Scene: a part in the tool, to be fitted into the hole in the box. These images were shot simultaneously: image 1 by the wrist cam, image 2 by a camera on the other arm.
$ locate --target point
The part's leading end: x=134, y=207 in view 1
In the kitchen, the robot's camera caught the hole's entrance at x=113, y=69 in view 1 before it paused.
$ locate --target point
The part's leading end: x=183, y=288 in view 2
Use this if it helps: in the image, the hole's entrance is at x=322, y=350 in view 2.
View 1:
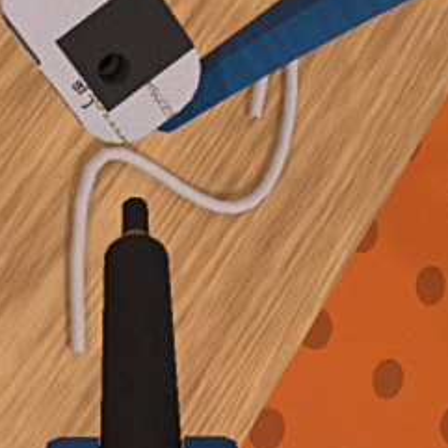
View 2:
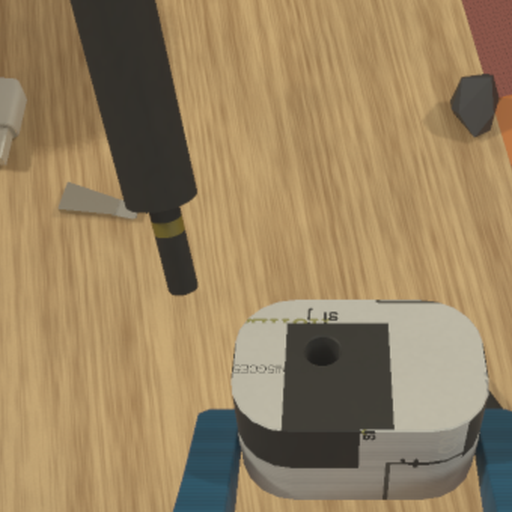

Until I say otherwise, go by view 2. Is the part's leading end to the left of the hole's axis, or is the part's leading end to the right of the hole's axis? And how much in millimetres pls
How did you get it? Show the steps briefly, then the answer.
Leading end at x=183, y=288, hole at x=322, y=350
Gap along the axis ≈ 0.8 mm
Pushed straight in, it lands at x=184, y=292
Its miss has a component of 130.2 px to the left
Scale that way ≈ 7.42 px/mm
Offset = 130.2 / 7.42 = 17.5 mm
So: 17.5 mm left

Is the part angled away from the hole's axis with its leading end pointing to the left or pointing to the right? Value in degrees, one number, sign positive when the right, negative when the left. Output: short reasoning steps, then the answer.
Leading end at x=183, y=288
30 mm back along its center line: x=132, y=77
If it were straight, that would be at x=147, y=110
The difference has a component of 18.2 px to the left
At about 8.67 px/mm, that's 18.2 / 8.67 = 2.1 mm
Its rear end leans asin(2.1 / 30) = 4° that way, so its leading end points to the right
So: +4

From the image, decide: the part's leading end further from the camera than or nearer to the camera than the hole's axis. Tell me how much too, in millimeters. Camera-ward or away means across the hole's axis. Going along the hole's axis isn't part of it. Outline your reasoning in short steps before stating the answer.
View 2: leading end at x=183, y=288, hole at x=322, y=350
View 1: leading end at x=134, y=207, hole at x=113, y=69
Let g be the gap along the axis, d the offset away from view 2's camera, and s the offset to the right in view 2
s ≈ -17.5 mm
In view 2 it looks 9.0 mm out along the axis: 0.61 g + 0.79 d + 0.11 s = 9.0
In view 1 it looks 13.8 mm across the axis (down is positive): 1.0 d - 0.04 s = 13.8
Solving: g = 0.9 mm, d = 13.1 mm
So: 13.1 mm further

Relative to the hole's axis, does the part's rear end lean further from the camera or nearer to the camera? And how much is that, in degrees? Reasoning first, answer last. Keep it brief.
If it were straight, the part would be seen about 43° from end-on
It's seen about 63° from end-on
Its rear end leans 63 - 43 = 20° further from the camera, so its leading end points nearer to the camera
So: 20° further
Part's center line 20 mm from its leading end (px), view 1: x=136, y=286
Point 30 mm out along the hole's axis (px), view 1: x=159, y=111
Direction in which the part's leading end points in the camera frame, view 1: [-0.03, -0.58, 0.82]
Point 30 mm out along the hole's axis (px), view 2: x=318, y=174
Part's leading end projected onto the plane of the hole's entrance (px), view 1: x=133, y=205

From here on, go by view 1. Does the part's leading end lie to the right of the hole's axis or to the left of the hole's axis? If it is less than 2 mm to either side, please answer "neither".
Right

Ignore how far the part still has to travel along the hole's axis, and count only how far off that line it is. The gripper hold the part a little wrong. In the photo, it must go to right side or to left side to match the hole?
Left side

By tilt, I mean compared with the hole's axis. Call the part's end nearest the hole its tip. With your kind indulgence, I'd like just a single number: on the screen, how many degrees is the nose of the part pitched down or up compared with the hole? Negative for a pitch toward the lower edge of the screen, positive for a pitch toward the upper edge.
+16°

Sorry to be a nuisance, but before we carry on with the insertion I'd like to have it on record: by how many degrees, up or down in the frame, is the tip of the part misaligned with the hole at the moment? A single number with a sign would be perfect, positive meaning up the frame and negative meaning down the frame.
+16°
